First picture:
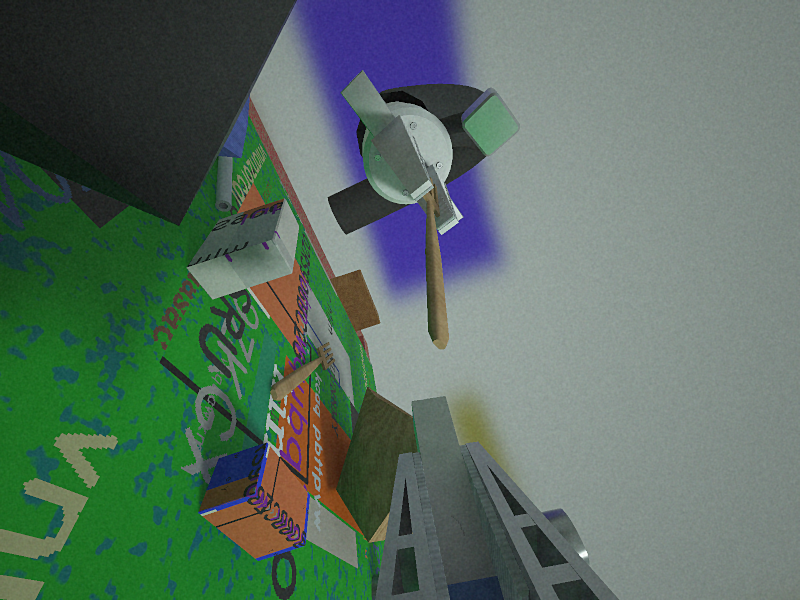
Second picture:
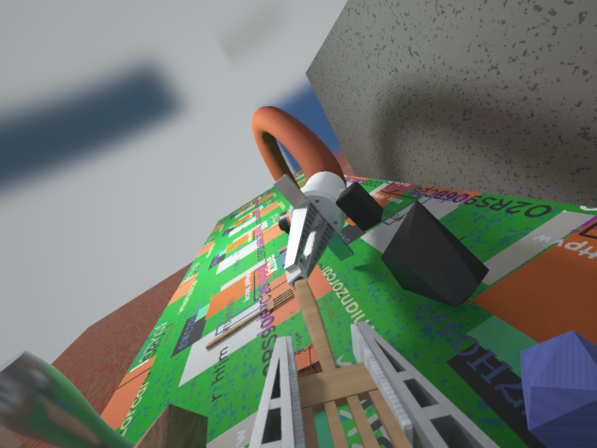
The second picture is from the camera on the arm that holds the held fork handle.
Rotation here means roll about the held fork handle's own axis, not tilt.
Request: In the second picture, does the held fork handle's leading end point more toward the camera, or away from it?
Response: away

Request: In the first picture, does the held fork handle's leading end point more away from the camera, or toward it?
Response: toward
